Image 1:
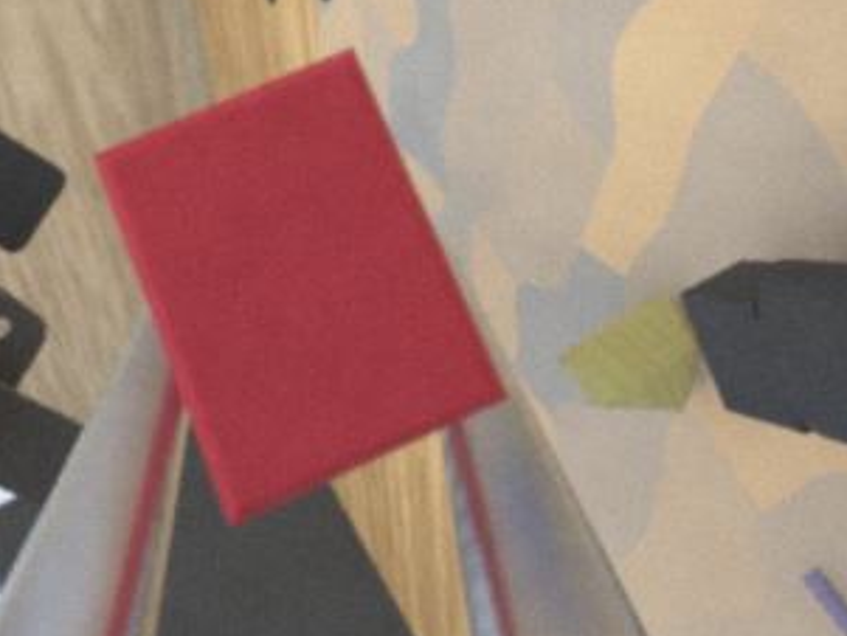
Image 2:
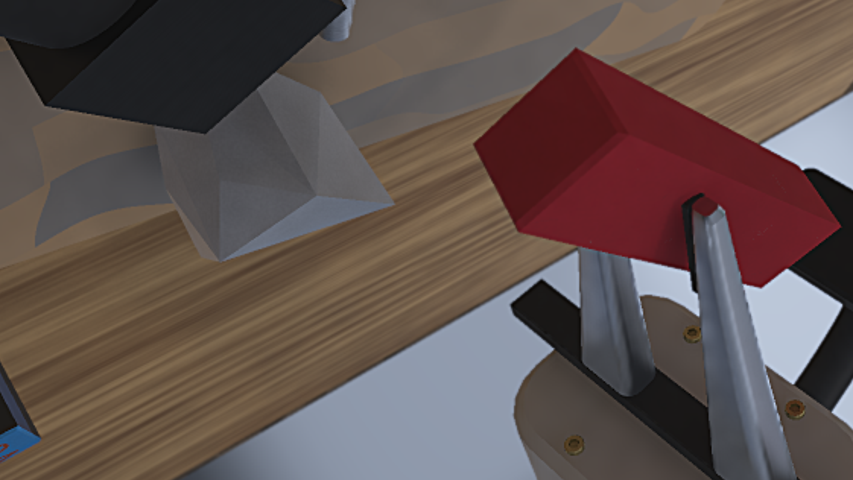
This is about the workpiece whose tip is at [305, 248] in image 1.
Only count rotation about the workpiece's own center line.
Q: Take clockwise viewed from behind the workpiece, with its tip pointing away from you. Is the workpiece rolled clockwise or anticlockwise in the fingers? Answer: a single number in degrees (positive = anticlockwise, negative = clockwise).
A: 23
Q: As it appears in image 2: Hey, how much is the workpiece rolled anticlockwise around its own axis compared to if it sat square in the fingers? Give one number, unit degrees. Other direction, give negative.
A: -23
